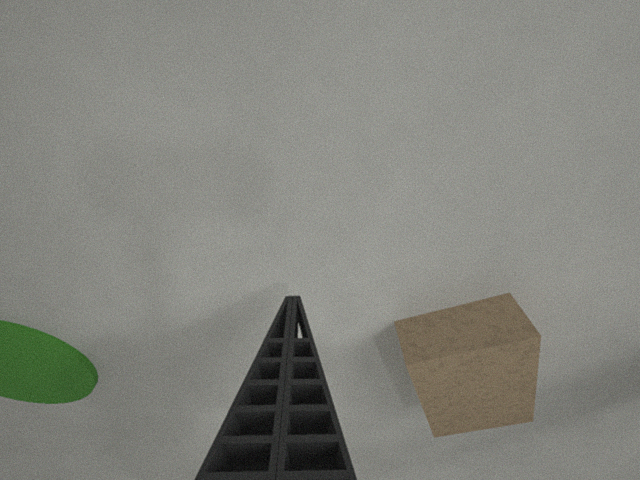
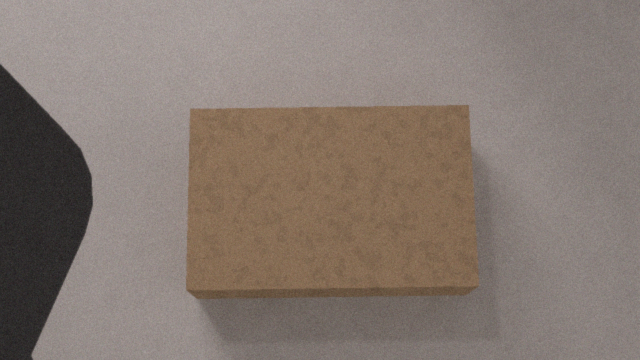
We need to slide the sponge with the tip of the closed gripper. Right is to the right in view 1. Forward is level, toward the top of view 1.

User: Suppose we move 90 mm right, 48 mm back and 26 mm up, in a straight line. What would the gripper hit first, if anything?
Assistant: Nothing

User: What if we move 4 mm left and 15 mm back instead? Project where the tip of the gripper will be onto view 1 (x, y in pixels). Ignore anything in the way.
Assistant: (287, 330)

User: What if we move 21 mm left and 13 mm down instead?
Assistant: (251, 286)
